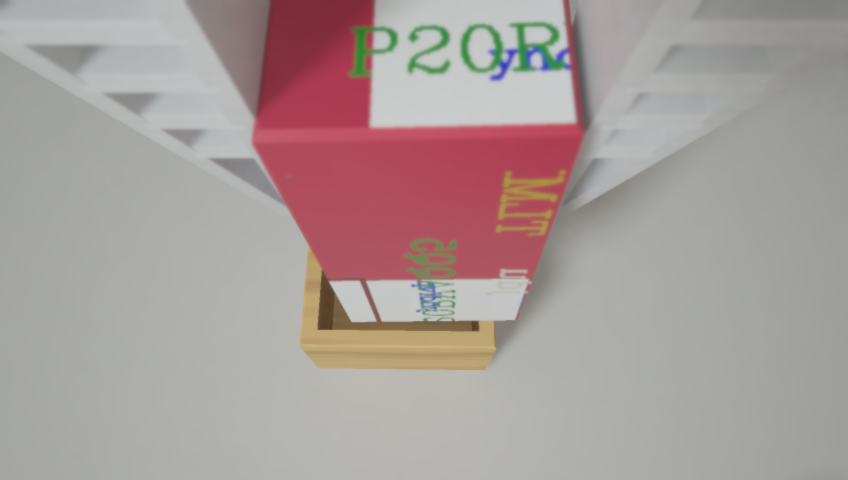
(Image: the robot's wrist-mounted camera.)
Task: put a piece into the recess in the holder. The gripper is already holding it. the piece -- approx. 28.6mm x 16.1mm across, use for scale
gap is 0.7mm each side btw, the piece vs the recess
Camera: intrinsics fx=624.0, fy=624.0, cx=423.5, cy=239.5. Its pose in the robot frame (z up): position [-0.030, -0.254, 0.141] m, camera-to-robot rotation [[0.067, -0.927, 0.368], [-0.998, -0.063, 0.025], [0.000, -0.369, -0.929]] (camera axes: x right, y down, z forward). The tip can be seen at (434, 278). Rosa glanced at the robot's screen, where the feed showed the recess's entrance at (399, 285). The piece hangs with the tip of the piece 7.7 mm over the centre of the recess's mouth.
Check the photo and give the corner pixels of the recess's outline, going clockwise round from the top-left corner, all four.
(323, 241), (477, 243), (479, 331), (317, 329)
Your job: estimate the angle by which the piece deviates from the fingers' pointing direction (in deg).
2°
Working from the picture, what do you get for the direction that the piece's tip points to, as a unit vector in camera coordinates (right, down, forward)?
[0.04, 0.39, 0.92]
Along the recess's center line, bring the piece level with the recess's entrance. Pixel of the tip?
(433, 290)
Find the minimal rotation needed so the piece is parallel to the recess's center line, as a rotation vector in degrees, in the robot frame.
[2, -1, 0]
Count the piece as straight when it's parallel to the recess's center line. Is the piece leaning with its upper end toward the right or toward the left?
Its upper end is leaning toward the left.
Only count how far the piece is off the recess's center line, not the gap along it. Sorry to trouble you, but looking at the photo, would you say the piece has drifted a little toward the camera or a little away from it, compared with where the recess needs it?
toward
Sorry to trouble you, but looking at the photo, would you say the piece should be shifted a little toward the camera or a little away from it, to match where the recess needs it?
away
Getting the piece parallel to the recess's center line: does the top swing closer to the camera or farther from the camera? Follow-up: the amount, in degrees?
Closer, 1°
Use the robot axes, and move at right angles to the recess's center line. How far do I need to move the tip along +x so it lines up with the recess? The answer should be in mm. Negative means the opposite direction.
0.7
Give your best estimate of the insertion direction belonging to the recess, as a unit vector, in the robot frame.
[0.00, 0.00, -1.00]
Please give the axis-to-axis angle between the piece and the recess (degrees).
3°
